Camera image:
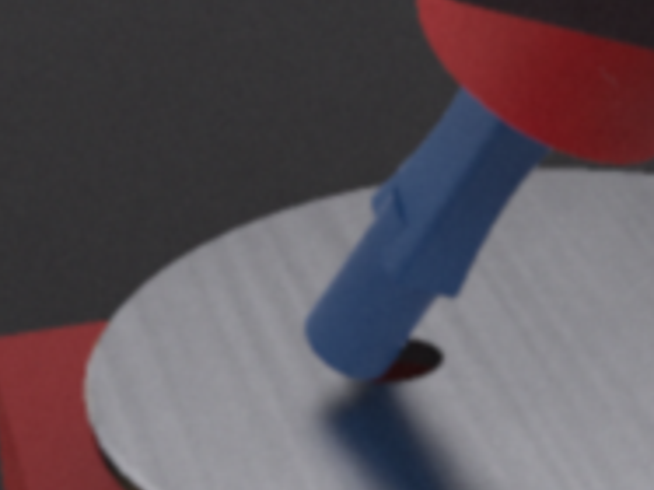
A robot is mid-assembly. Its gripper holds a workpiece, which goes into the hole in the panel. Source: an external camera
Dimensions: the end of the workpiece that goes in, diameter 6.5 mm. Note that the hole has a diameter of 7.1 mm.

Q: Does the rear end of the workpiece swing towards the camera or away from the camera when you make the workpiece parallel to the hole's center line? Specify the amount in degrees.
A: 17 degrees away
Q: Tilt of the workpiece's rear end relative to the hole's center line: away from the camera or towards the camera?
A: towards
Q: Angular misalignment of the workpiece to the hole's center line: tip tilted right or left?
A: left
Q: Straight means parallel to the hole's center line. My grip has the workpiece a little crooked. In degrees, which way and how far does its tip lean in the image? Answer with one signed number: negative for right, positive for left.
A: 31°
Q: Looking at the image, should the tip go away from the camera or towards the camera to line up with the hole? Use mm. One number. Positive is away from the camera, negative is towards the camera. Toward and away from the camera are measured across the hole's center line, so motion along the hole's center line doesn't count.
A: +1
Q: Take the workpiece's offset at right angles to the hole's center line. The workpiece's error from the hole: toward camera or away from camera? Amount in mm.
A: Toward camera, 1 mm.
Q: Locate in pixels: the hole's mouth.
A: (392, 359)
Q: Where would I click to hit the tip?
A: (344, 345)
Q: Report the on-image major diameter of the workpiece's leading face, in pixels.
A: 96
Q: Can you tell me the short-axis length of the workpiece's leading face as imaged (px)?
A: 57
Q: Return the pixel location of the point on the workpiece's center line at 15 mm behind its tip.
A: (448, 198)
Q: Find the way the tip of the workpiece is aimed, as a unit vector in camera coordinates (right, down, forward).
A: [-0.39, 0.74, 0.55]
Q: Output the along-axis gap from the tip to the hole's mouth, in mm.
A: 2
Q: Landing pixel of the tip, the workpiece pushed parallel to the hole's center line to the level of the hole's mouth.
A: (346, 370)
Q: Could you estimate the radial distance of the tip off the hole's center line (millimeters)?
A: 3
